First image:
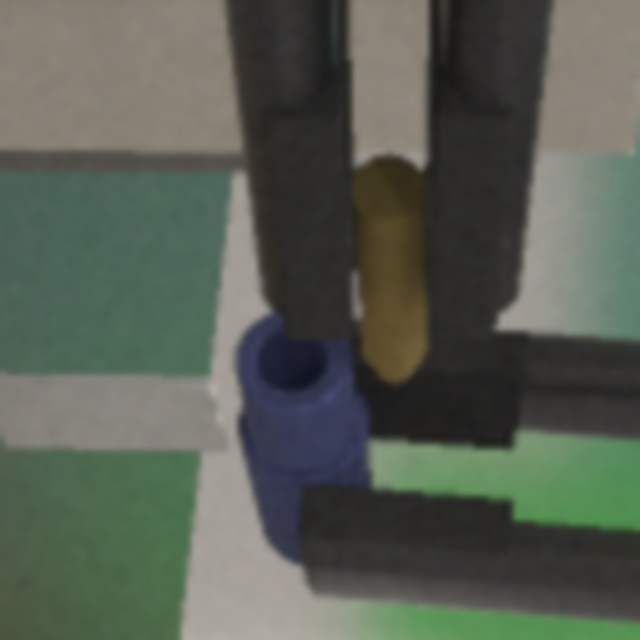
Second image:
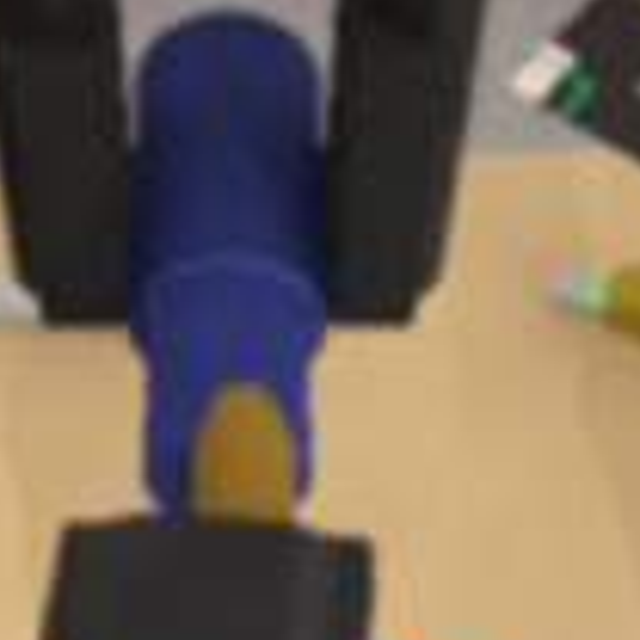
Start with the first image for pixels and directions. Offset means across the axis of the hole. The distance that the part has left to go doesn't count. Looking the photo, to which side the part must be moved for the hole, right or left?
Left
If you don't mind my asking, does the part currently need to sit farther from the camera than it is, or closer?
farther
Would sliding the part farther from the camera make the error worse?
No
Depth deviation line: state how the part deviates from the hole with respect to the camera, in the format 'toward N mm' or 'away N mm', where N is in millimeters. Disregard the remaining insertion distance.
toward 3 mm
